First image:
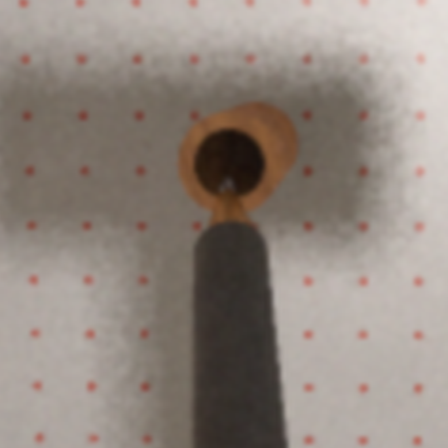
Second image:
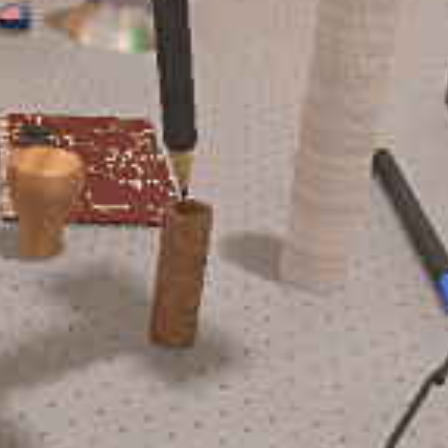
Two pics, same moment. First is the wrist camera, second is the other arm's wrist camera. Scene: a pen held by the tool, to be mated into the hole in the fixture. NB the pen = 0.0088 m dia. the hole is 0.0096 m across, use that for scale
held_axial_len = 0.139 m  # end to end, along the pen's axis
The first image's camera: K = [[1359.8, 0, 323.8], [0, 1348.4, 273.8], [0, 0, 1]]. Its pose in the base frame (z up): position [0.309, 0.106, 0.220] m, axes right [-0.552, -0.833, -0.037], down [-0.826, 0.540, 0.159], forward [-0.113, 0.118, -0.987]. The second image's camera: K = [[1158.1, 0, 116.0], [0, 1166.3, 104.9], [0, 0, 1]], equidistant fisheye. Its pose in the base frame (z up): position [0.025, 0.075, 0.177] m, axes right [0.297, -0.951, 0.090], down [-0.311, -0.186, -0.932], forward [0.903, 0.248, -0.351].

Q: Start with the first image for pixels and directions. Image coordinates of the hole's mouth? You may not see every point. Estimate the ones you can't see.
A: (229, 164)
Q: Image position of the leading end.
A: (227, 181)
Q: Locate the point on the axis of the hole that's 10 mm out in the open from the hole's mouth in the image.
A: (220, 170)
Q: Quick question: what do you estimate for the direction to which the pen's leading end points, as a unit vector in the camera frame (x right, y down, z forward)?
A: [-0.08, -0.47, 0.88]
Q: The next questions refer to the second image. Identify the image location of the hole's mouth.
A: (188, 209)
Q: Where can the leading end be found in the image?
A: (184, 201)
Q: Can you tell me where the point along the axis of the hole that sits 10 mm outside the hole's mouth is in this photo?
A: (193, 175)
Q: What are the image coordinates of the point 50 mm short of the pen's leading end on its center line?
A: (173, 49)
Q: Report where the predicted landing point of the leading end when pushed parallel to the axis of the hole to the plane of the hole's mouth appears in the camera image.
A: (183, 210)
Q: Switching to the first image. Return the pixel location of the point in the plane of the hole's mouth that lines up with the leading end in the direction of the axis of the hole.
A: (230, 179)
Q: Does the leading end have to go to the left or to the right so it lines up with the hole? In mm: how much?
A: 0 mm
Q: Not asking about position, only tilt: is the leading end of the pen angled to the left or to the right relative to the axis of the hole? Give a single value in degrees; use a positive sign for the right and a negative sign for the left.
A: -7
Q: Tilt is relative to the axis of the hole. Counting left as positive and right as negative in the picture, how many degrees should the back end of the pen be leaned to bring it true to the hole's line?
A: 7°
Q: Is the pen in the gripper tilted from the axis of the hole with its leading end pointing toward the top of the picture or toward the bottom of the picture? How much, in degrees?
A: up, 19°
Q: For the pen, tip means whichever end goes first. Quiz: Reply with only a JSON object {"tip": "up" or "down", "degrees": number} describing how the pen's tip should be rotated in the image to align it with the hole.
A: {"tip": "down", "degrees": 19}
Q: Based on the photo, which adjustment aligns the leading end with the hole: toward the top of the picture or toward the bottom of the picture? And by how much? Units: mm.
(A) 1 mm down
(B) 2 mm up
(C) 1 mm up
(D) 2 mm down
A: B
